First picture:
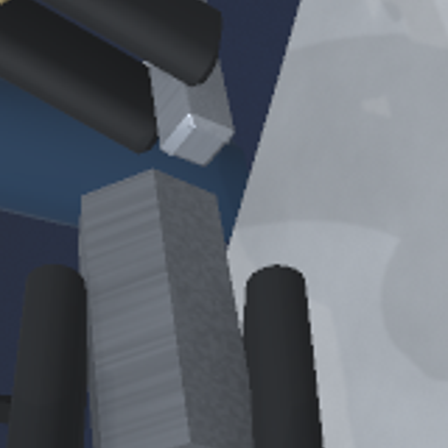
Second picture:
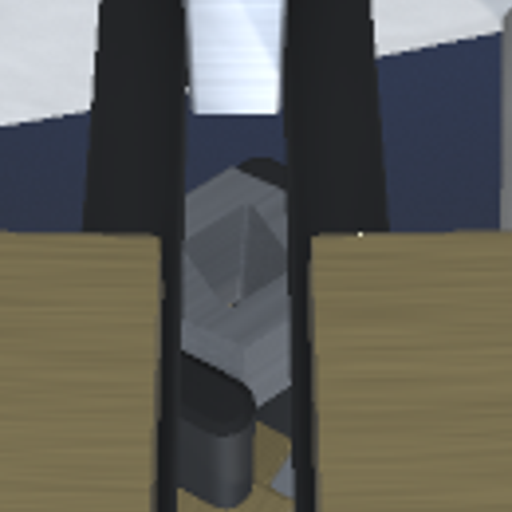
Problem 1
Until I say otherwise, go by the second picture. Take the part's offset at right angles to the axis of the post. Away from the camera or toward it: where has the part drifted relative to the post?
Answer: Toward it
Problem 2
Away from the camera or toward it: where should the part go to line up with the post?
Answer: Away from it
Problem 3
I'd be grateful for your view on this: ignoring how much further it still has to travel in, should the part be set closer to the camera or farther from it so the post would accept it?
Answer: farther
